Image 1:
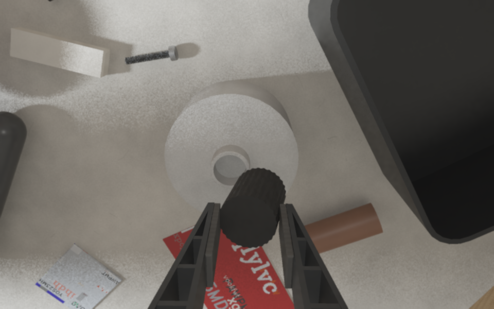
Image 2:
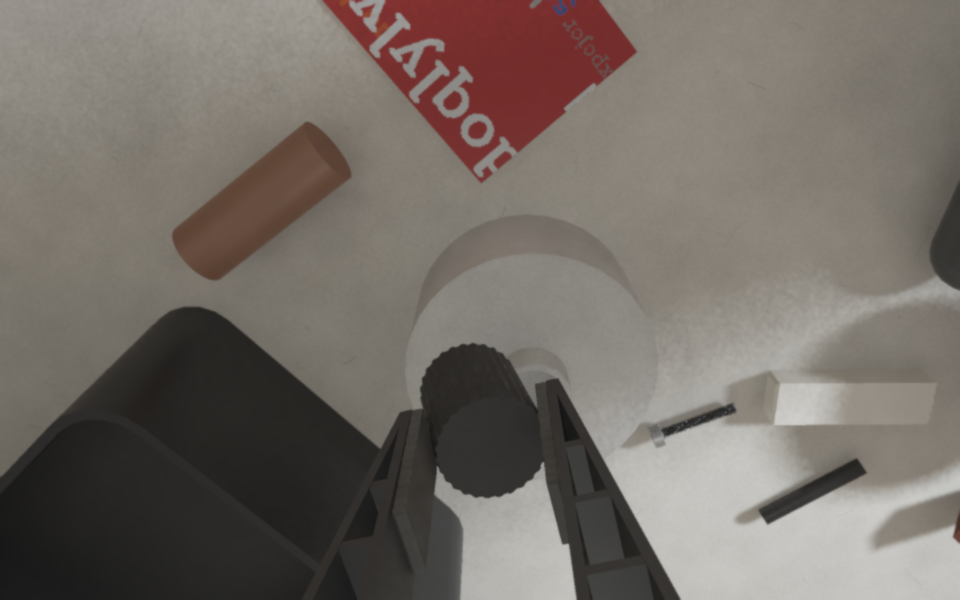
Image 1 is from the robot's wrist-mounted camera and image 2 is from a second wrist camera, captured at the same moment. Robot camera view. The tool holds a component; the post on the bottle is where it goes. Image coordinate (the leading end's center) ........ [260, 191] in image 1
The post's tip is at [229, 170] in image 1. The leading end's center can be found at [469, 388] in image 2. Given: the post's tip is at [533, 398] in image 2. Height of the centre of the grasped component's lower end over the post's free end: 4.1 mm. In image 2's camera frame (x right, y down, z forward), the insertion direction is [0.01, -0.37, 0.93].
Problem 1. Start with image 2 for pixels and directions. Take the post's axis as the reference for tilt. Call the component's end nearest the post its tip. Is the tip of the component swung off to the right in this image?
No.

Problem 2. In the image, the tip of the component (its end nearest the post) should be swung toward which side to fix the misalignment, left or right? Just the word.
right

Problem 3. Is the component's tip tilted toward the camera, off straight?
No.

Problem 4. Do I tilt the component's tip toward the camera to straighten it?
Yes.

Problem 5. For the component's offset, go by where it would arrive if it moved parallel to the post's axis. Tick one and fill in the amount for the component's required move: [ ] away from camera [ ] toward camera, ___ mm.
Away from camera, 5.3 mm

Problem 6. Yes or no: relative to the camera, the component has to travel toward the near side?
No

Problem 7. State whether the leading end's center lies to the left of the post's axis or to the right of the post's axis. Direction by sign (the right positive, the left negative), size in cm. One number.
-1.54

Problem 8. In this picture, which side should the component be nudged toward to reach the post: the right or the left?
It should be nudged toward the right.
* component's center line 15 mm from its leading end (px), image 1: [253, 206]
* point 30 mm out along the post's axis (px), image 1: [225, 200]
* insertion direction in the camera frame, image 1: [0.01, -0.35, 0.94]
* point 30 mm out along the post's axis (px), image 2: [541, 469]
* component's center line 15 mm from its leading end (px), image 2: [480, 418]
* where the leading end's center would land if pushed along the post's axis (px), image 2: [469, 380]
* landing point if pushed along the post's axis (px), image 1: [260, 187]
